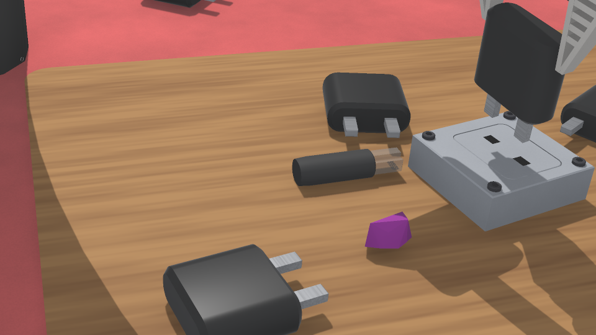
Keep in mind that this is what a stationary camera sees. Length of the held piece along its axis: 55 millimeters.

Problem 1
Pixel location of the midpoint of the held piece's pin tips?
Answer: [505, 126]
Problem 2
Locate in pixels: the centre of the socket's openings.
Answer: [506, 150]
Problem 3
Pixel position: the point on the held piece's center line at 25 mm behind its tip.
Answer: [516, 82]
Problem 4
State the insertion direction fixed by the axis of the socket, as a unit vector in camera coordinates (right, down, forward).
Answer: [-0.06, 0.84, 0.53]
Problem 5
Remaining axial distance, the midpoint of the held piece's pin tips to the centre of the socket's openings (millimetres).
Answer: 15.4 mm
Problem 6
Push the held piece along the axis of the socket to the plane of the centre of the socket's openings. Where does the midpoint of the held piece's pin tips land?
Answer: [499, 154]
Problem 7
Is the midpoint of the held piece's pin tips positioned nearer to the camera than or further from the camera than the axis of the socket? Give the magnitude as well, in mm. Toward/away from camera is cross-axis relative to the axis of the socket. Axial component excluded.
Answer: 5.4 mm nearer
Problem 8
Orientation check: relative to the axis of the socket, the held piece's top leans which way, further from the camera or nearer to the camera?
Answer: nearer
